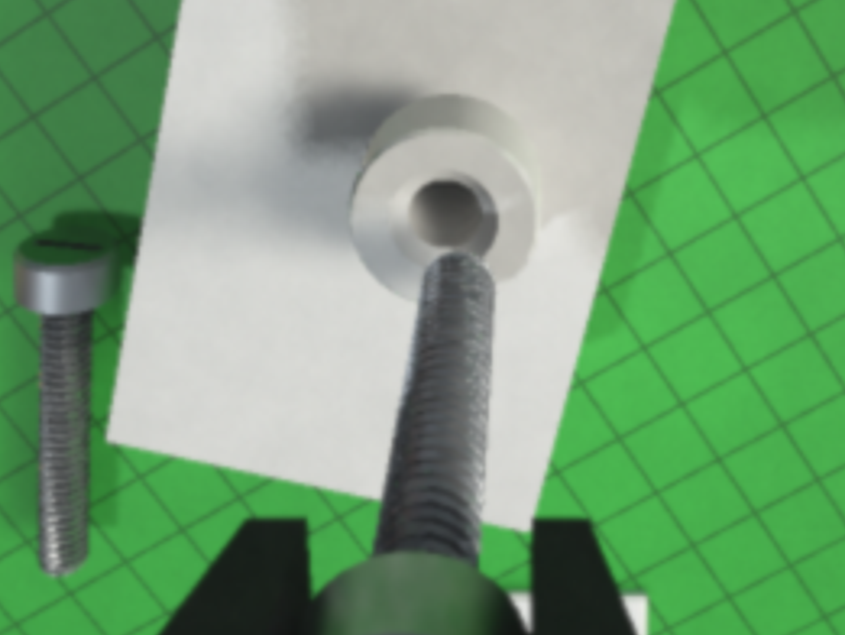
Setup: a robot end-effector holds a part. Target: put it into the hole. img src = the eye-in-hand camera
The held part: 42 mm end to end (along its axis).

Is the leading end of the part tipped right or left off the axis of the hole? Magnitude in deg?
1° left

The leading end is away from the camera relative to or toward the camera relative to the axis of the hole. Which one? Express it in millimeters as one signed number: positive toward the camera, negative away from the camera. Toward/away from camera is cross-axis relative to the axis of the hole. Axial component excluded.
-3

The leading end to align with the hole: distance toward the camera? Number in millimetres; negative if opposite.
3

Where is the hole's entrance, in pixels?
(443, 221)

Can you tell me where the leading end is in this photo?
(459, 283)

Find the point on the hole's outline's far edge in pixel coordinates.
(437, 255)

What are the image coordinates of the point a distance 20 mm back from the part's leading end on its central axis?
(440, 439)

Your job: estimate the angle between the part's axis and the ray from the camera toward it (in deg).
29

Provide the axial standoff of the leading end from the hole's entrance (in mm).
4

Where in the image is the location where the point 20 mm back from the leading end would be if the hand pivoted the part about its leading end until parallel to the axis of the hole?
(436, 434)

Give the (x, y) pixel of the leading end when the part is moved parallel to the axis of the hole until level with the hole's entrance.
(462, 261)
